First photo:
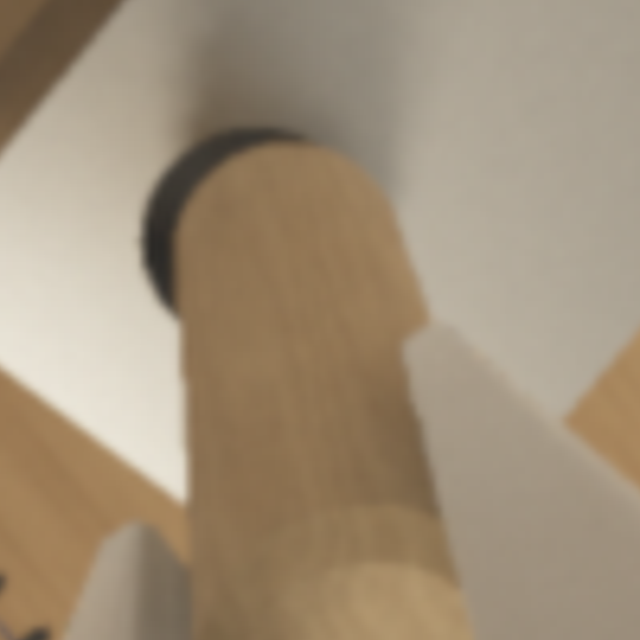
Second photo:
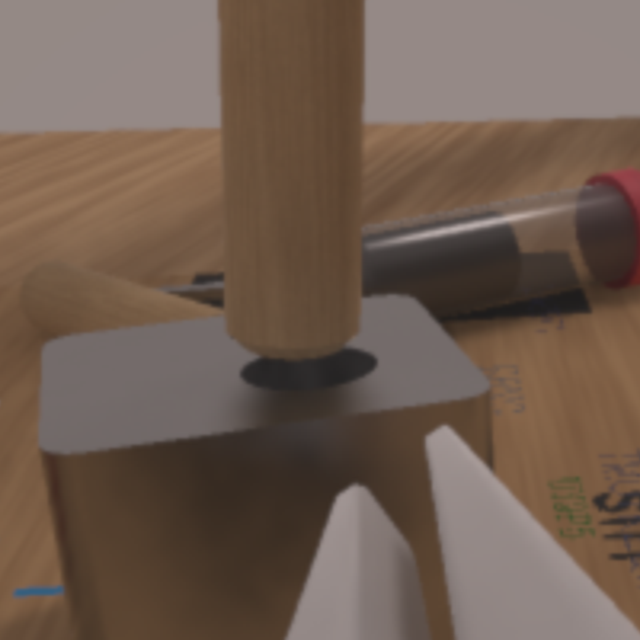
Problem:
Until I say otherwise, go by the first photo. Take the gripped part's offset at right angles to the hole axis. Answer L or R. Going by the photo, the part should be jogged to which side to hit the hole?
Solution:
L

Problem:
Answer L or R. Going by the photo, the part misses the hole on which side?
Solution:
R

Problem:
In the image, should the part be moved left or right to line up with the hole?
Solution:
Left

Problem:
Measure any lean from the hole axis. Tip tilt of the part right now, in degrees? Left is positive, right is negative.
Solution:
-4°

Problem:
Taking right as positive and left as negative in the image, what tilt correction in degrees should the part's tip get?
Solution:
-4°

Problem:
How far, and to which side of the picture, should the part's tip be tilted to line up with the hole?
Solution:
4° to the left

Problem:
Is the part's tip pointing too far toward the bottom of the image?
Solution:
No

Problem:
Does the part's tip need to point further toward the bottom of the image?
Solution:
Yes

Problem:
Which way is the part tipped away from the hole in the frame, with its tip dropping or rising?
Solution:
rising
